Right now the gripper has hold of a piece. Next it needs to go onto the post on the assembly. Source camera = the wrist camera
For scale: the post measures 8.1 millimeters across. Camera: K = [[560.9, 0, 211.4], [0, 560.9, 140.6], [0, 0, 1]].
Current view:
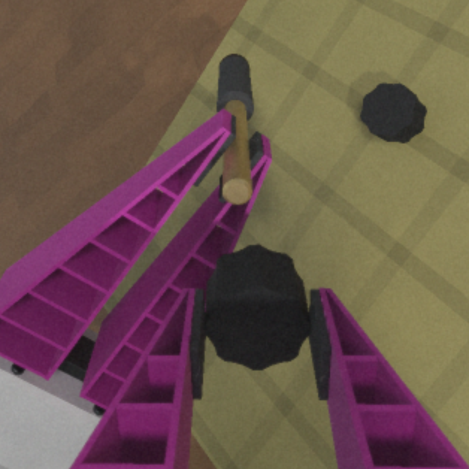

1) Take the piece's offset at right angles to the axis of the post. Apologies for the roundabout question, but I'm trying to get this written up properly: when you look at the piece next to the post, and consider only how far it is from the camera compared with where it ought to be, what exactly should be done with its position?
Move it closer to the camera

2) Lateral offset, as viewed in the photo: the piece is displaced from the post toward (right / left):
Right

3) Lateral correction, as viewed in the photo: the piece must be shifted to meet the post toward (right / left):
Left

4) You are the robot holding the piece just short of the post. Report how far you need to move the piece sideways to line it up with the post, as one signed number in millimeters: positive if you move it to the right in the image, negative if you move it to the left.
-4 mm
